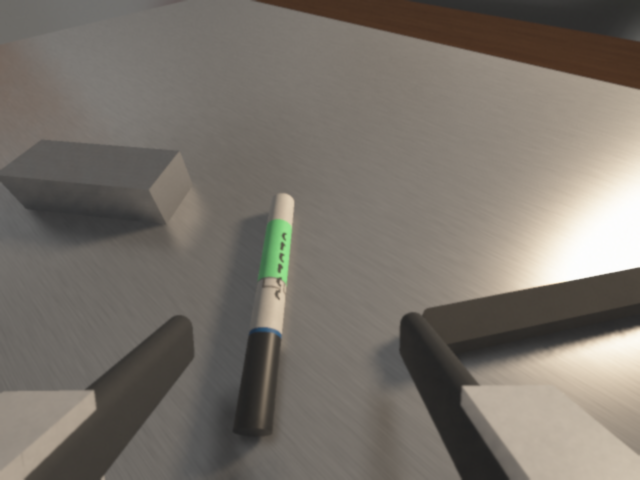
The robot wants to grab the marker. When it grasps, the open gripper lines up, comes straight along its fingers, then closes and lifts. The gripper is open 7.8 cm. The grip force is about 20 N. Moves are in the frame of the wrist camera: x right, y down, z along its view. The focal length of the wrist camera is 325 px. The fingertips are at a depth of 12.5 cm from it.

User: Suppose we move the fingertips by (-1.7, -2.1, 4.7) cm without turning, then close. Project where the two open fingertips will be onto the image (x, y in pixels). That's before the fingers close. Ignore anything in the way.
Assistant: (197, 270) and (344, 268)

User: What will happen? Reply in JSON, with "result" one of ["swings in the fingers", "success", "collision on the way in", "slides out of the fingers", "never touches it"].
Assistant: {"result": "slides out of the fingers"}
